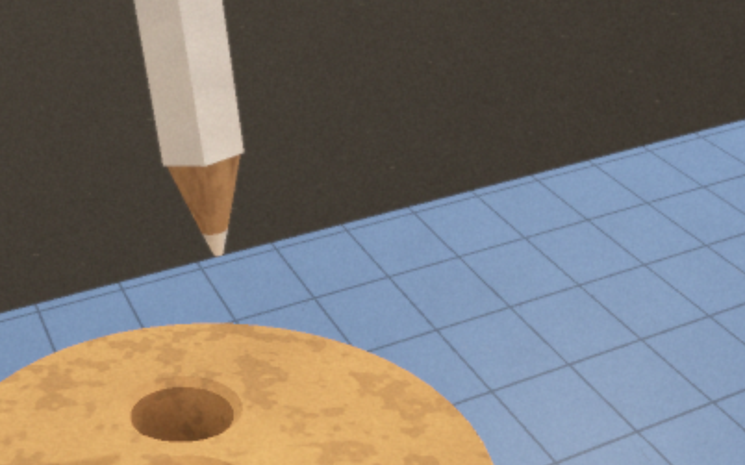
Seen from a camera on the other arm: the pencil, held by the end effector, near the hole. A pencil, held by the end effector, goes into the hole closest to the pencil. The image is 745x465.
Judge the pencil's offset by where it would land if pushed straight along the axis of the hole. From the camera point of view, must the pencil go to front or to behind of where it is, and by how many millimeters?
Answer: To front, 1 mm

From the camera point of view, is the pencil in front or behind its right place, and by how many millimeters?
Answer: Behind, 1 mm

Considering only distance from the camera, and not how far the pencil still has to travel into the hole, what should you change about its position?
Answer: Move it closer to the camera

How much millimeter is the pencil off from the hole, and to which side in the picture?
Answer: 5 mm to the right

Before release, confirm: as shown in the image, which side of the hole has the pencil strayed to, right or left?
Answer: Right

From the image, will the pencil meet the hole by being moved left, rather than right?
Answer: Yes

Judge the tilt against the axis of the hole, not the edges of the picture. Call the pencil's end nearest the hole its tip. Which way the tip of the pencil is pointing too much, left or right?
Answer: It points too much to the right.
